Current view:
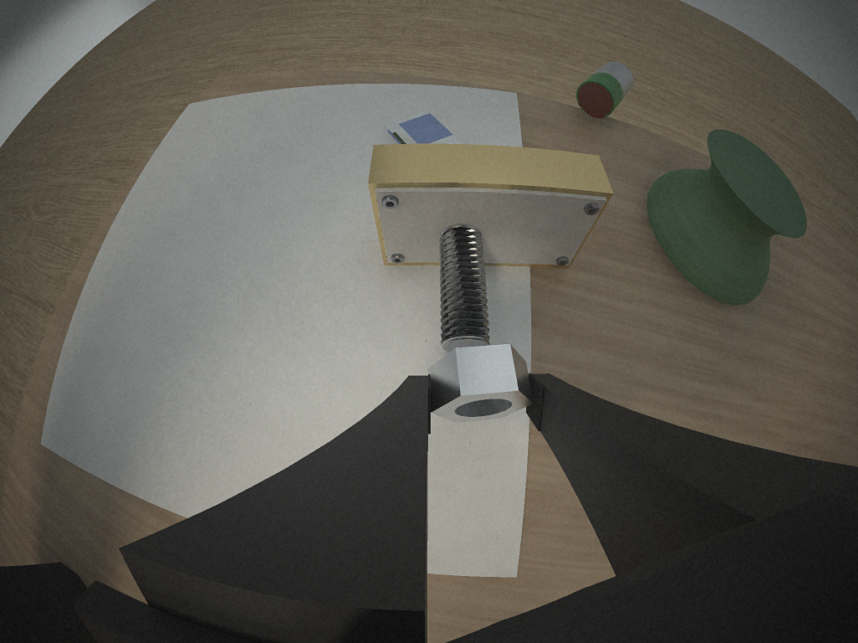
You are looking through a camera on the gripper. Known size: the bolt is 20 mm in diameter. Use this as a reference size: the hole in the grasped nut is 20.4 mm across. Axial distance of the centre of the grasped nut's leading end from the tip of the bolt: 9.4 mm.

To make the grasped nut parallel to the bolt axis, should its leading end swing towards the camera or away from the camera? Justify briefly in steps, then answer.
If it were straight, the grasped nut would be seen about 74° from end-on
It's seen about 67° from end-on
Its tail end leans 74 - 67 = 7° towards the camera, so its leading end points away from the camera
Answer: towards
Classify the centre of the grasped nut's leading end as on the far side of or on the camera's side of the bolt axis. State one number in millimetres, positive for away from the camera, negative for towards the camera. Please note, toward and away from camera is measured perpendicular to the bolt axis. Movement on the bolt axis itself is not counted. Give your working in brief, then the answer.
Leading end at (477, 364), bolt at (465, 346)
Gap along the axis ≈ 9.4 mm
Pushed straight on, it lands at (476, 340)
Its miss has a component of 5.7 px towards the camera
Scale that way ≈ 0.84 px/mm
Offset = 5.7 / 0.84 = 6.8 mm
Answer: -6.8
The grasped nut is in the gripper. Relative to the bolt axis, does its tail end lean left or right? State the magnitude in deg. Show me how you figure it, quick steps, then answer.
Leading end at (477, 364)
10 mm back along its center line: (481, 390)
If it were straight, that would be at (478, 391)
The difference has a component of 2.4 px right
At about 2.78 px/mm, that's 2.4 / 2.78 = 0.9 mm
Its tail end leans asin(0.9 / 10) = 5° that way, so its leading end points left
Answer: right, 5°
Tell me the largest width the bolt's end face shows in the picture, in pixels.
46 px
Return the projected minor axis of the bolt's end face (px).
15 px
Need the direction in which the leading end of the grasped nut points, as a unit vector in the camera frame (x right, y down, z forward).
[-0.07, -0.86, 0.51]
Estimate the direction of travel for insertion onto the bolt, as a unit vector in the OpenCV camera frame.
[0.00, -0.92, 0.38]
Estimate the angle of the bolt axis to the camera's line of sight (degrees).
72°
